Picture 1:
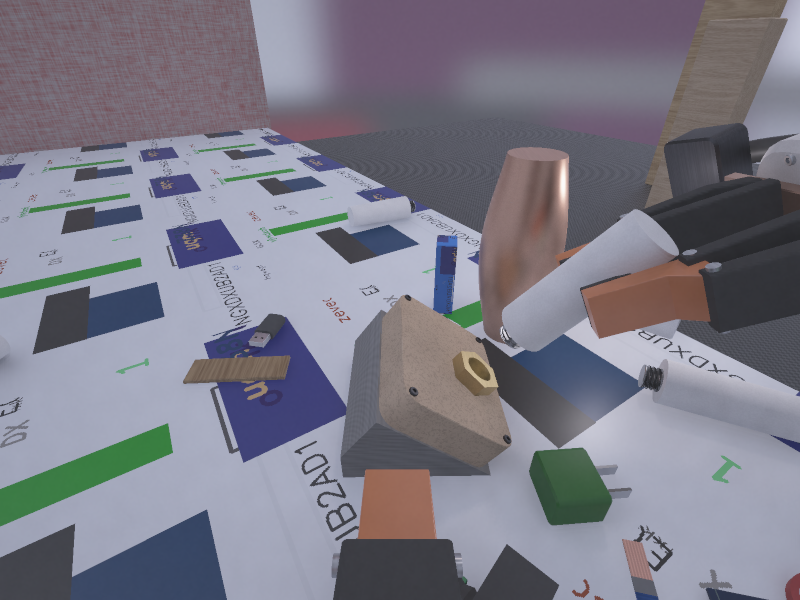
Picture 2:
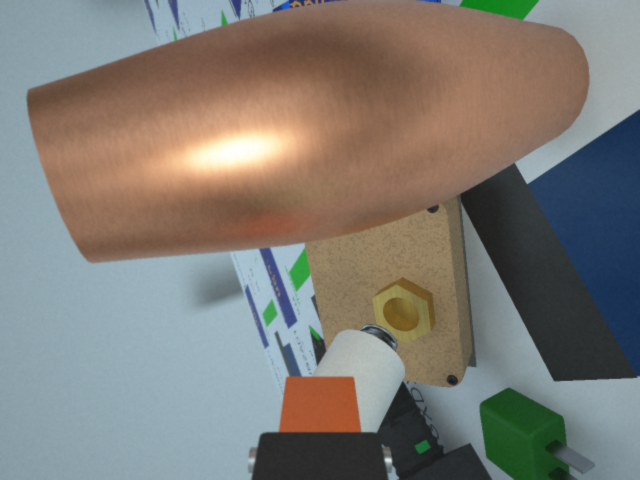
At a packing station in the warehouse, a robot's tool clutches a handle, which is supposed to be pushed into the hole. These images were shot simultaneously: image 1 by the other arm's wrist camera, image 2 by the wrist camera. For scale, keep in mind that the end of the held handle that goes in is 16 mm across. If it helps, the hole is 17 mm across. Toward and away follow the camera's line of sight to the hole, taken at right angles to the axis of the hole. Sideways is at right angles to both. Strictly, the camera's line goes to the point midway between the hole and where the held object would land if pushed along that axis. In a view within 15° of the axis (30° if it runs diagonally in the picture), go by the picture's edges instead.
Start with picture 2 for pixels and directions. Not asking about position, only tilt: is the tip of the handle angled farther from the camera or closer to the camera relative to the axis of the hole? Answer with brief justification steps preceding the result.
If it were straight, the handle would be seen about 39° from end-on
It's seen about 55° from end-on
Its tail end leans 55 - 39 = 16° farther from the camera, so its tip points closer to the camera
So: closer
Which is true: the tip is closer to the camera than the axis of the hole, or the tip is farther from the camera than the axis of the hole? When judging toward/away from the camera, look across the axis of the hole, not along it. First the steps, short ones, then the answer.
Picture 2: tip at x=379, y=337, hole at x=400, y=314
Picture 1: tip at x=509, y=337, hole at x=479, y=368
Let g be the gap along the axis, d the offset away from picture 2's camera, and s the offset to the right in picture 2
s ≈ -1.7 mm
In picture 2 it looks 12.3 mm out along the axis: 0.57 g + 0.82 d + 0.01 s = 12.3
In picture 1 it looks 24.7 mm out along the axis: 0.91 g - 0.42 d + 0.01 s = 24.7
Solving: g = 25.8 mm, d = -2.9 mm
So: closer
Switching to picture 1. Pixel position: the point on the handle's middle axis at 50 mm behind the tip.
x=580, y=286
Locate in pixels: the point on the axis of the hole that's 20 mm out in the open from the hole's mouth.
x=503, y=347
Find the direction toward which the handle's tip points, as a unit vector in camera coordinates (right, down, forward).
[-0.48, 0.56, 0.68]
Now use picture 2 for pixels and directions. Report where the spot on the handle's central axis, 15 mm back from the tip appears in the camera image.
x=363, y=367
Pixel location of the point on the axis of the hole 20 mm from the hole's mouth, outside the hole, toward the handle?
x=384, y=337
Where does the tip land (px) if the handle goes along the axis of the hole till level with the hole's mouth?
x=400, y=307
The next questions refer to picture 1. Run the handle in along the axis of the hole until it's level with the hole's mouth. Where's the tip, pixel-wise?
x=479, y=365
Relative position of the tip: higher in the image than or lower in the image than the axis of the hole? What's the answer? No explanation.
higher
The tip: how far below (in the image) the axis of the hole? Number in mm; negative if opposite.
-1.7
